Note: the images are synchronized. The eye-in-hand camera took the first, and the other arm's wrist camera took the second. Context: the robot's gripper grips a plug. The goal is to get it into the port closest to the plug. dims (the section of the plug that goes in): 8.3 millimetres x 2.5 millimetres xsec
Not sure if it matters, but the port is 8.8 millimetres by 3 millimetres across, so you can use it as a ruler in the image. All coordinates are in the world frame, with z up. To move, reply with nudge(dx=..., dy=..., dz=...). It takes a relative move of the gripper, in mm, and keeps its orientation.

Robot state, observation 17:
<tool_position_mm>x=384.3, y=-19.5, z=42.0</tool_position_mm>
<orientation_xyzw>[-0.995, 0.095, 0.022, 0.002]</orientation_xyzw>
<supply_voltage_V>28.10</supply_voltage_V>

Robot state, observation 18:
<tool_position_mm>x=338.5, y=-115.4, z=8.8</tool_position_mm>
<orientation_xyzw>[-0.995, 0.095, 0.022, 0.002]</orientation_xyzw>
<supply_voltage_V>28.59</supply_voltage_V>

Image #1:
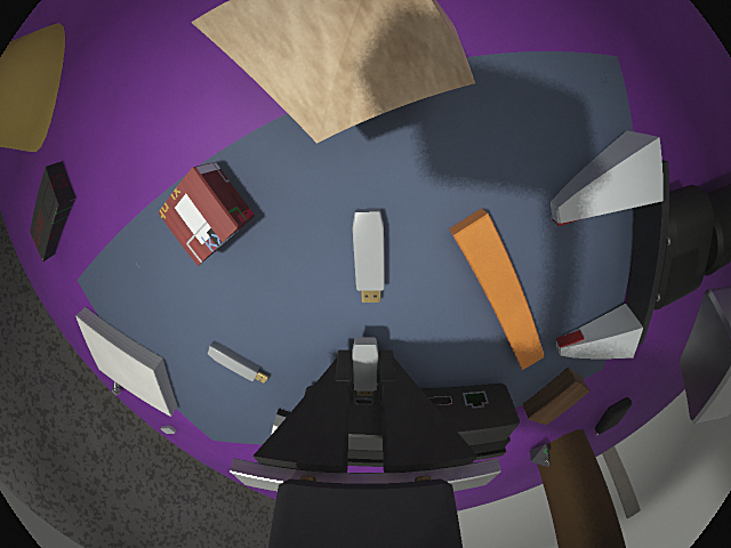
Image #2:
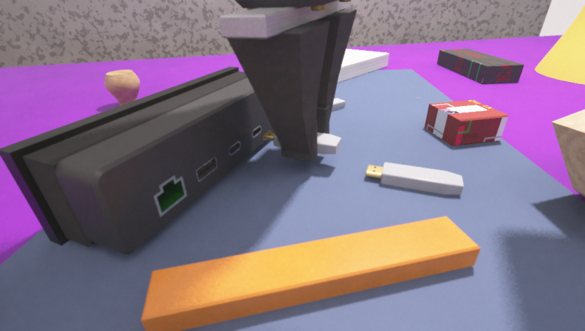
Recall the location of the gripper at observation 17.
x=384.3, y=-19.5, z=42.0

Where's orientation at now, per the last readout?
[-0.995, 0.095, 0.022, 0.002]
